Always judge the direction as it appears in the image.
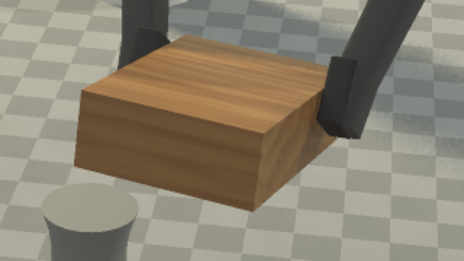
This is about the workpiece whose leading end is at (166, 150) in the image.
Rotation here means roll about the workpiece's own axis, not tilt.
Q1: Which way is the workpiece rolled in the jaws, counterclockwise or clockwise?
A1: clockwise
